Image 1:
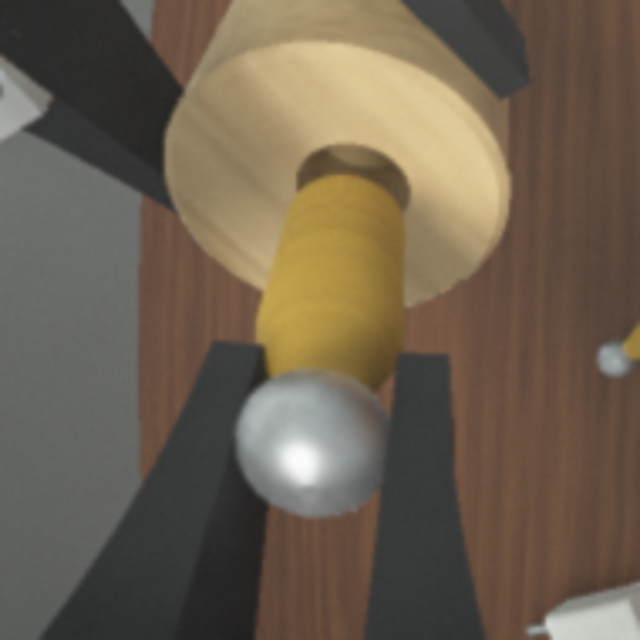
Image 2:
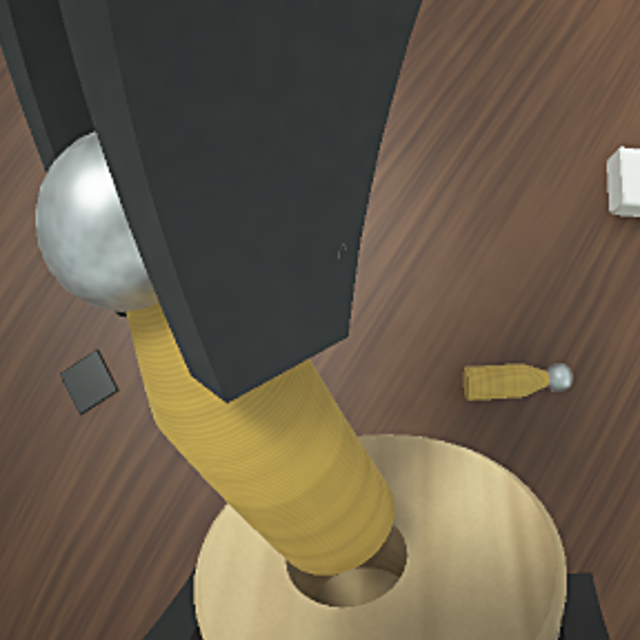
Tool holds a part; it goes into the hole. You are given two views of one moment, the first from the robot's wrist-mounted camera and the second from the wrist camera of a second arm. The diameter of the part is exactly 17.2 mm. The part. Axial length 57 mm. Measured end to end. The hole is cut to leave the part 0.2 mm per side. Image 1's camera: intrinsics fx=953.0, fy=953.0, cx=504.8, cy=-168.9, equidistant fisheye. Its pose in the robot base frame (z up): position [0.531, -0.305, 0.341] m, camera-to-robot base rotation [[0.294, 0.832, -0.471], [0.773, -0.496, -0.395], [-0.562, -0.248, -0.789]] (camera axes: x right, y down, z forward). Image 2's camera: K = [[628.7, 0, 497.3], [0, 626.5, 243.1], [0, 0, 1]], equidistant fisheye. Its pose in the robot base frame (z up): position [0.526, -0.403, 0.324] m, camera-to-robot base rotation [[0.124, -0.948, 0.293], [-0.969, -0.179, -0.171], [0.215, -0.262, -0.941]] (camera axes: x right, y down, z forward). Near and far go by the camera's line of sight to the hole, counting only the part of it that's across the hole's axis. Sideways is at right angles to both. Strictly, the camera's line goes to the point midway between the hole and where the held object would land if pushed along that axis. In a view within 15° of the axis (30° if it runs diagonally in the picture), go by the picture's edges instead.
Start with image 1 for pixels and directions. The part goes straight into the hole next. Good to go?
No. Tilt the part's tail end 15 deg further from the camera, pivoting on its leading end. Then guide it straight in.
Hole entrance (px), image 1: (353,189)
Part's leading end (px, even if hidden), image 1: (345,227)
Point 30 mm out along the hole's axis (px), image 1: (324,332)
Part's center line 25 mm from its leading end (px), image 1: (332,318)
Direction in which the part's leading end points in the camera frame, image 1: [-0.09, -0.05, 0.99]
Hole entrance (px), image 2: (345,555)
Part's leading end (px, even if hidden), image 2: (334,518)
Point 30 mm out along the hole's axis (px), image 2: (304,403)
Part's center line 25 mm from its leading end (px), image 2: (244,404)
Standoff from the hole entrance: 9.0 mm
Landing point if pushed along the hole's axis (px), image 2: (345,555)
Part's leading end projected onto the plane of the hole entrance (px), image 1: (353,189)
